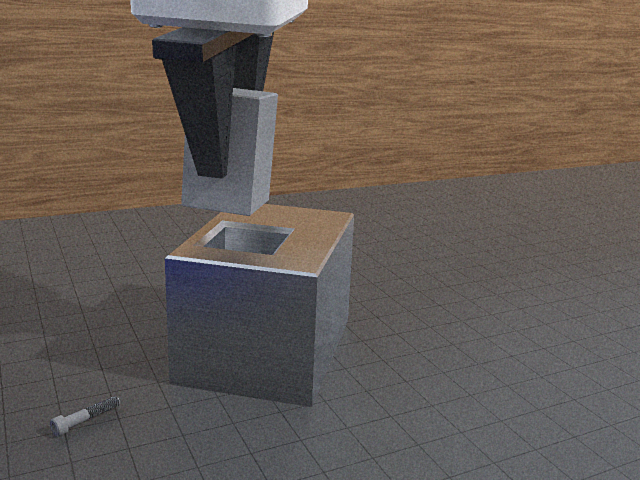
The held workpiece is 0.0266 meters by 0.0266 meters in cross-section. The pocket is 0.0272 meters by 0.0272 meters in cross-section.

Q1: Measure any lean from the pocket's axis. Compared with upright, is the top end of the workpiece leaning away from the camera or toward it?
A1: away
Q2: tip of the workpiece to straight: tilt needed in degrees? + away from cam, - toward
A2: +2.8°
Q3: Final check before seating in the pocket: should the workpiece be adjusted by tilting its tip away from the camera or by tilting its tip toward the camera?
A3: It should be adjusted by tilting its tip 2.8° away from the camera.
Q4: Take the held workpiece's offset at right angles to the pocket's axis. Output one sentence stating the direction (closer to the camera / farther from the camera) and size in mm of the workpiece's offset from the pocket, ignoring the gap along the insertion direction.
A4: The workpiece is 3.4 mm farther from the camera.
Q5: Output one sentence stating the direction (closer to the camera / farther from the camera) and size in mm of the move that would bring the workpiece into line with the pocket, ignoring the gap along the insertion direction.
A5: Move it 3.4 mm closer to the camera.
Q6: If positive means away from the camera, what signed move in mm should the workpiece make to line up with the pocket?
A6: -3.4 mm
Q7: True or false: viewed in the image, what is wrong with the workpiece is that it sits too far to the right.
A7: False
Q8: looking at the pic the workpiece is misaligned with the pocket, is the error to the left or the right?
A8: to the left
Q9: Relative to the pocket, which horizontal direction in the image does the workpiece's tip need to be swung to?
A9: Right
